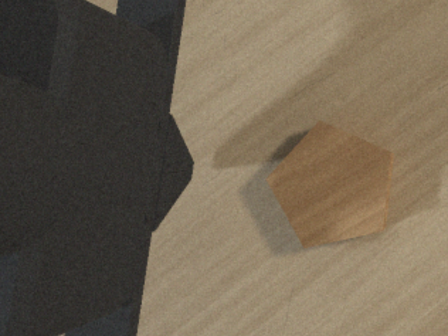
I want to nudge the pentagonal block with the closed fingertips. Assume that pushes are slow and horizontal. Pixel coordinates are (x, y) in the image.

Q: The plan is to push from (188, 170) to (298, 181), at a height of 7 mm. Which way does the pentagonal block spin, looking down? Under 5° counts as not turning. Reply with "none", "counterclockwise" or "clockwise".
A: none
